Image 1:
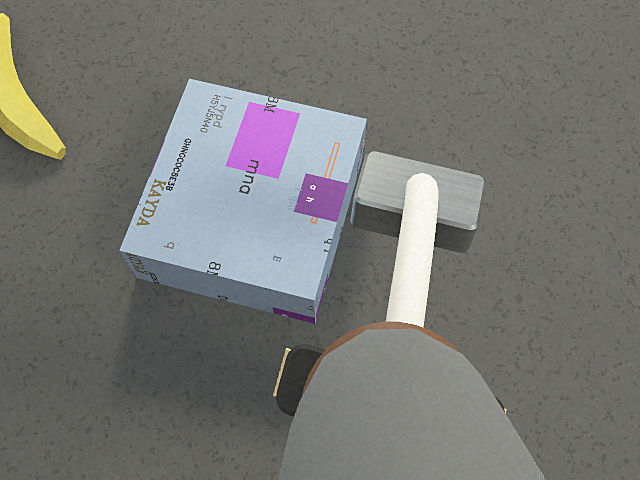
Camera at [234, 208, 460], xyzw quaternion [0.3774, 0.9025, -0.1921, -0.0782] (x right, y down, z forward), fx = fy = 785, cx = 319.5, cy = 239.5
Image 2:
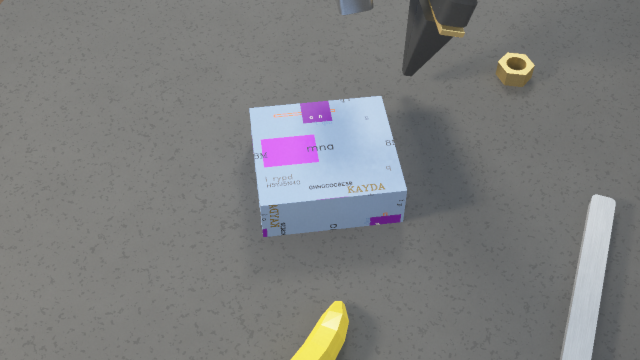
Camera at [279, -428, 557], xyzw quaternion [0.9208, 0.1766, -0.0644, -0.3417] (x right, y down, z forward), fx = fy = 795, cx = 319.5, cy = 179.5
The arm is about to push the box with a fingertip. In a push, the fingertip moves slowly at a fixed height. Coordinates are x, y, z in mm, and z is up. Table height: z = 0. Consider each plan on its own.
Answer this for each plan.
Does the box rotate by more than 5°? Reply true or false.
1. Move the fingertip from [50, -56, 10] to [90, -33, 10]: true
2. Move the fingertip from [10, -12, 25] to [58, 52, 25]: true
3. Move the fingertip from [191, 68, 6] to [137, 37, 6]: false
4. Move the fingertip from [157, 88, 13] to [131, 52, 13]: false
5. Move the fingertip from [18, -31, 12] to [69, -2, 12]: false
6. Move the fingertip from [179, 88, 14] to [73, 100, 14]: true
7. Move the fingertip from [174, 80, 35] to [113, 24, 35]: false
